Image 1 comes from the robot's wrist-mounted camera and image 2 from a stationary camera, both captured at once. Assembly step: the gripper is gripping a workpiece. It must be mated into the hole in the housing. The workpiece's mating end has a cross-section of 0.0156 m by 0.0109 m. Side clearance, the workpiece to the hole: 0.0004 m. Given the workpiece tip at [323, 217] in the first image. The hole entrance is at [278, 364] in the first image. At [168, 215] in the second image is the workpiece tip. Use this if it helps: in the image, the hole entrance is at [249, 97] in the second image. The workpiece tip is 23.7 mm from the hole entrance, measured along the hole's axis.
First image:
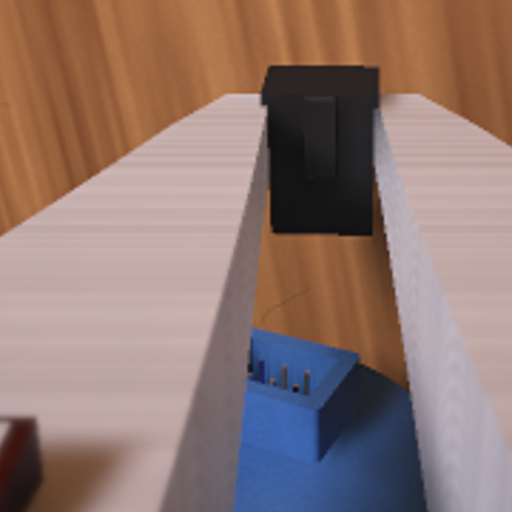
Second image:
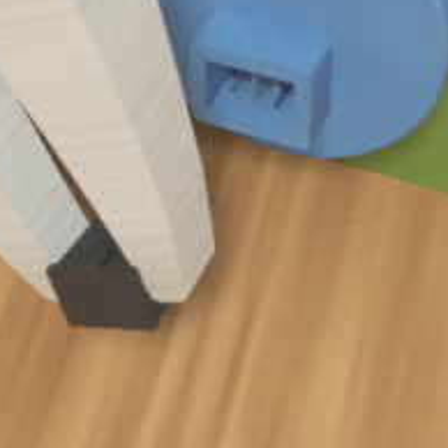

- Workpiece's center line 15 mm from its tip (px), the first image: [322, 132]
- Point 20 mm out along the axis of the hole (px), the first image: [276, 252]
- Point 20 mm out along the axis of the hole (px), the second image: [200, 175]
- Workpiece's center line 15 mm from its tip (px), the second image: [125, 268]
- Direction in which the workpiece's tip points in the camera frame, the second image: [0.49, -0.66, 0.58]
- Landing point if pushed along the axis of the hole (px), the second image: [226, 123]
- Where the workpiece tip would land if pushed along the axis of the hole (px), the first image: [323, 348]

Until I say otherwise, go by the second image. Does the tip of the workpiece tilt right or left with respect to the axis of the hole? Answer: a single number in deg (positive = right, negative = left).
+5

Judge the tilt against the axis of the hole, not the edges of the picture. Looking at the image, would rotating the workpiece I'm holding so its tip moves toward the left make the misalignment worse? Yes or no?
No

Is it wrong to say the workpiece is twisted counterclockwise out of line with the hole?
No

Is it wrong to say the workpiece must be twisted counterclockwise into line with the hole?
Yes

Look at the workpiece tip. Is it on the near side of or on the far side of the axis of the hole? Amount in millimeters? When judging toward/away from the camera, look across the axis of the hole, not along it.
8.8 mm to the far side

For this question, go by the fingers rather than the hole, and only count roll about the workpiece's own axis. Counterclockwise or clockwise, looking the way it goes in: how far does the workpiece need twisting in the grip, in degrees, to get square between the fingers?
counterclockwise, 4 degrees

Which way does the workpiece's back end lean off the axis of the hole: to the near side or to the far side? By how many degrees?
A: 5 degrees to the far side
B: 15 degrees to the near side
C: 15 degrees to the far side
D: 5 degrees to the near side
D
